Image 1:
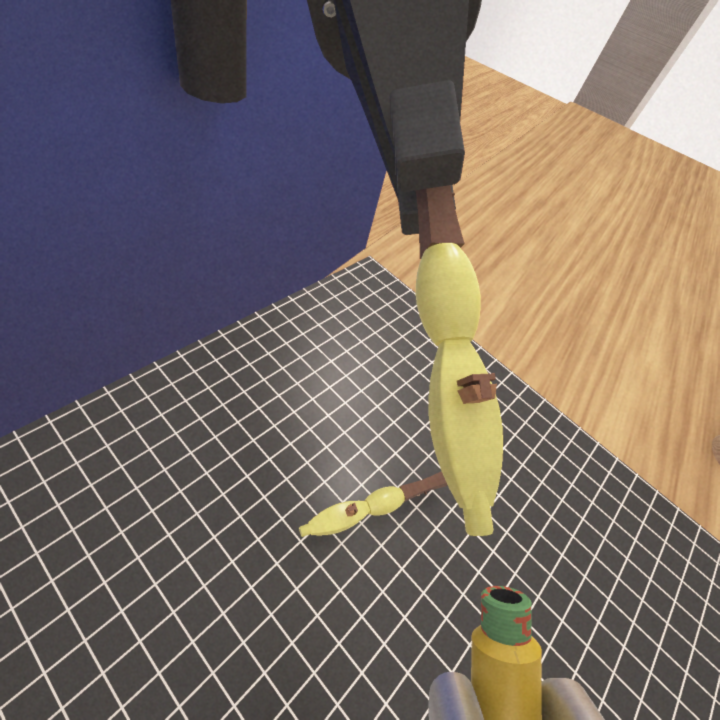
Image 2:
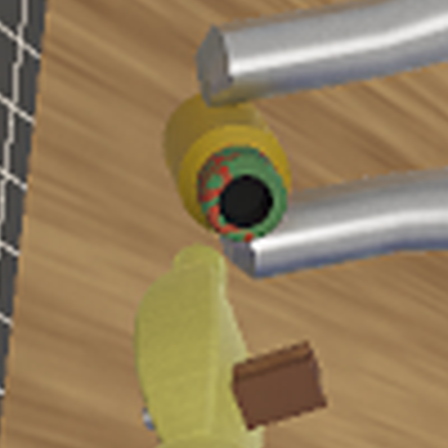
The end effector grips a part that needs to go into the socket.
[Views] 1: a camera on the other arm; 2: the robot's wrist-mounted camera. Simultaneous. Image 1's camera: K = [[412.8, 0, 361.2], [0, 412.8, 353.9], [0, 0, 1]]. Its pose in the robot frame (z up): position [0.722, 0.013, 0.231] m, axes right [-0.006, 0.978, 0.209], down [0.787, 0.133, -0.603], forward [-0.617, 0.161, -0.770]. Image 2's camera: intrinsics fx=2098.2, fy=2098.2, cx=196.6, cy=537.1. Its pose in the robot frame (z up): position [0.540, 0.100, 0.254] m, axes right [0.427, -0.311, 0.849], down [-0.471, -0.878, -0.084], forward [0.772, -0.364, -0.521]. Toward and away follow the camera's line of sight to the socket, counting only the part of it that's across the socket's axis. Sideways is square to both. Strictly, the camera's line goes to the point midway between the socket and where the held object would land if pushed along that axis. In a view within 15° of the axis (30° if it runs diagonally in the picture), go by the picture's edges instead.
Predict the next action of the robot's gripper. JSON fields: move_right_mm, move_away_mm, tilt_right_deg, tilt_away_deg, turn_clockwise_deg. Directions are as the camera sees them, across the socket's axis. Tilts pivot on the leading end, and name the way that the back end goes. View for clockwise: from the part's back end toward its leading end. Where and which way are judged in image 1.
{"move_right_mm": 4.5, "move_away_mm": -4.8, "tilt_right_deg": 9, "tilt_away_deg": -6, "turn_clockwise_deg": 0}
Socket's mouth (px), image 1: x=505, y=595
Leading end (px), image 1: x=479, y=533
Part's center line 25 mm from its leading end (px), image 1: x=461, y=400
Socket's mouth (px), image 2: x=245, y=202
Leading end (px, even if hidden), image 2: x=198, y=267
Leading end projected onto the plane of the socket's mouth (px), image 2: x=188, y=240
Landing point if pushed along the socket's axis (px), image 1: x=479, y=579
